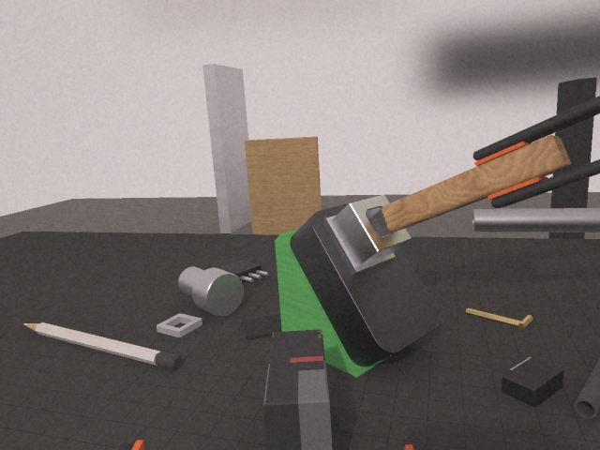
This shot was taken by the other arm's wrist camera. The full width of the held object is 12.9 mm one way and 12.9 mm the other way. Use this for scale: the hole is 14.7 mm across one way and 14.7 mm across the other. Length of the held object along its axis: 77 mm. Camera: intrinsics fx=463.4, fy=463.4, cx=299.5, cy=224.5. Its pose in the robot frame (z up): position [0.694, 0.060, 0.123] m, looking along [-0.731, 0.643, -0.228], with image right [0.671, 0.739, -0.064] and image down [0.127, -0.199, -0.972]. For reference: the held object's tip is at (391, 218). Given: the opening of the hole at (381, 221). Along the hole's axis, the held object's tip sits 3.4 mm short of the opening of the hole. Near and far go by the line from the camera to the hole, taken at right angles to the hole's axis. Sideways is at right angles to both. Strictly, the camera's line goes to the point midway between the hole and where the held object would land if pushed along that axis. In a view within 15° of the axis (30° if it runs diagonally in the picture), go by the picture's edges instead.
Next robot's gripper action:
Swing the held object's rear end 15° up in the image and 6° closer to the camera, pivoting on its leading end. Roll it 2° counterclockwise, as seen from its rear end. Move the held object 1.9 mm up in the image and 2.5 mm closer to the camera. Then guide it straight in.
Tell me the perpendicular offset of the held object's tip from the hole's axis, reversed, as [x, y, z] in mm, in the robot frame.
[-0.8, -2.9, 1.0]
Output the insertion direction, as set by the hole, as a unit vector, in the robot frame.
[-0.79, 0.00, -0.62]
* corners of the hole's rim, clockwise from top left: (364, 211), (383, 205), (398, 231), (379, 237)
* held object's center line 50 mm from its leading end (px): (491, 178)
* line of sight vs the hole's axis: 52°
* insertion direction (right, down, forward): [-0.49, 0.50, 0.72]
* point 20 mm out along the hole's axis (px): (409, 198)
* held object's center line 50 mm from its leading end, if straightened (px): (469, 155)
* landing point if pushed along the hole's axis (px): (386, 222)
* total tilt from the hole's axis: 16°
